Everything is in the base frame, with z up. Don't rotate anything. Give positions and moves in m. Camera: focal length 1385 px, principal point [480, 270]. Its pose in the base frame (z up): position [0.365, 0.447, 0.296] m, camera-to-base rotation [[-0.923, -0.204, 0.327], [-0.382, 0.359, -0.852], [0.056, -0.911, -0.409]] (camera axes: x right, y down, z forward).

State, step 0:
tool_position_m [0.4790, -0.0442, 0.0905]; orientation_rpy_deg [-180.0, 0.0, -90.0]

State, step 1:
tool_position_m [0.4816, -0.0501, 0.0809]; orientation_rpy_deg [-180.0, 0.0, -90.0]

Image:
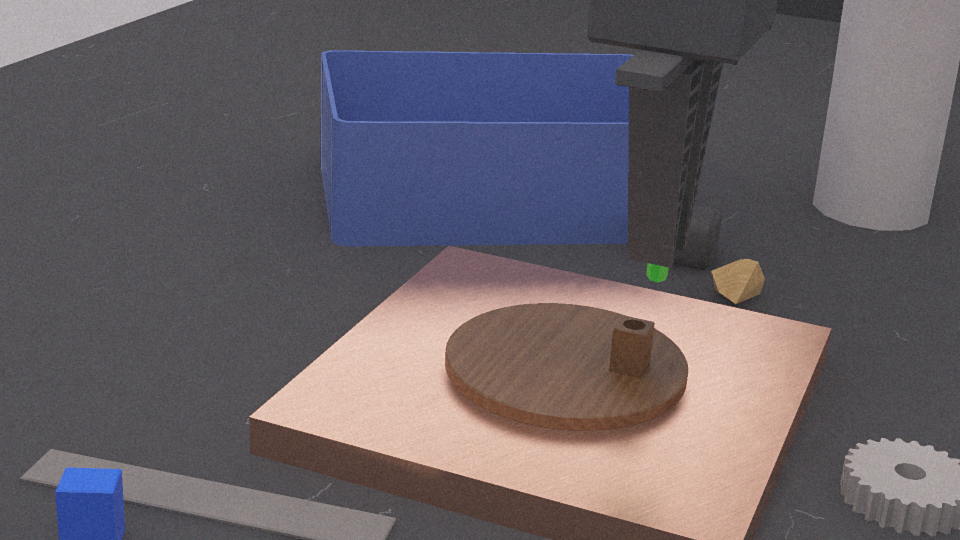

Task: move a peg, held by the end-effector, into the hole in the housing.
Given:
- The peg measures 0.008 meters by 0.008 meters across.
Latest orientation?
[-180.0, 0.0, -90.0]
